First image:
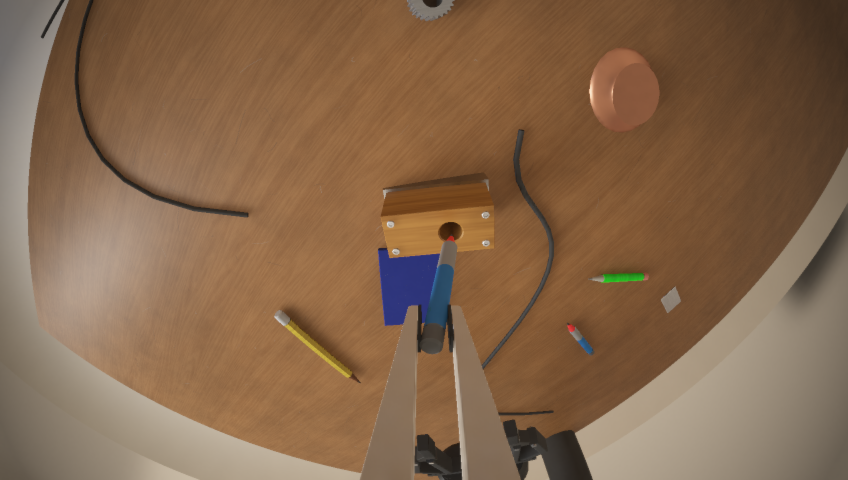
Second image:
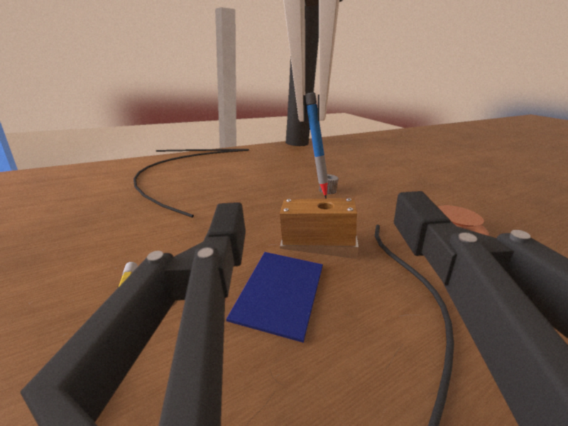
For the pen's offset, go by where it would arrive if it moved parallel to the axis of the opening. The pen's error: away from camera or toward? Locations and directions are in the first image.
Toward the camera.
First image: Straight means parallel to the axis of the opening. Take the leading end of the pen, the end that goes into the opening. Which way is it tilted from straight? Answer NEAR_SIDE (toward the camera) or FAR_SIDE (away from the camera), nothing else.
FAR_SIDE
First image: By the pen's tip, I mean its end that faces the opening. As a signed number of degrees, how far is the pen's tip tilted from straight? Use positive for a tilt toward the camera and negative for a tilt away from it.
-7°
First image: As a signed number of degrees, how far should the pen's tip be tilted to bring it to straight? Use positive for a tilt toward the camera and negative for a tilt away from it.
+7°
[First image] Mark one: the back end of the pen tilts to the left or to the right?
left
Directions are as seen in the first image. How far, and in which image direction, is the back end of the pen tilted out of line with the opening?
7° to the left
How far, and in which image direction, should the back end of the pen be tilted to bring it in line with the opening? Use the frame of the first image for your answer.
7° to the right
